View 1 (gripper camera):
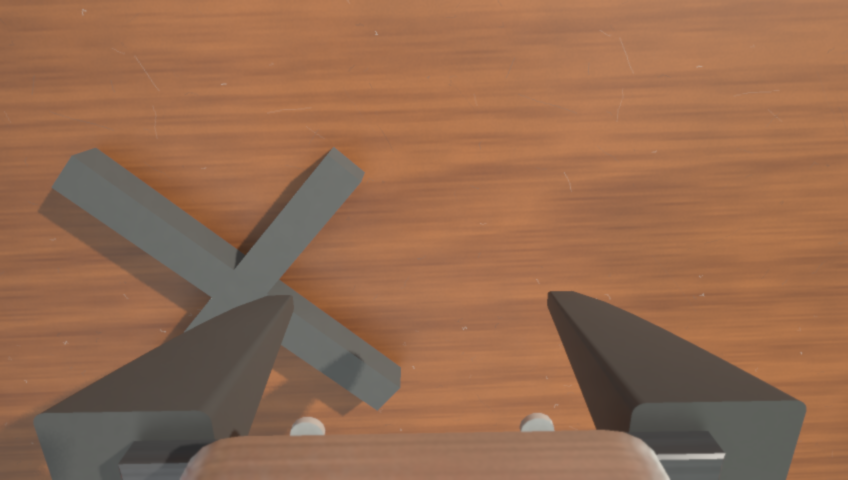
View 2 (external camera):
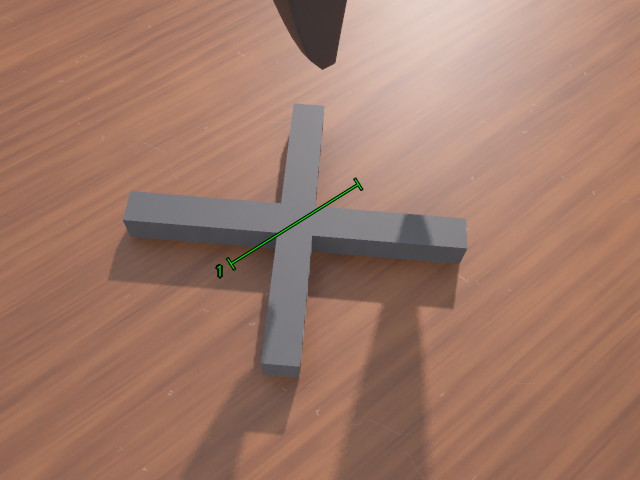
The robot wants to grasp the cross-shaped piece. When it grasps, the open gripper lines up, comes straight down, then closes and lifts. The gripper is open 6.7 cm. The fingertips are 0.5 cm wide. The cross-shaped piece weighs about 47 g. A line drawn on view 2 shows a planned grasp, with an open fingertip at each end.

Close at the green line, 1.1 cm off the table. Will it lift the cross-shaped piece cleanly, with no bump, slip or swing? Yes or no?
Yes
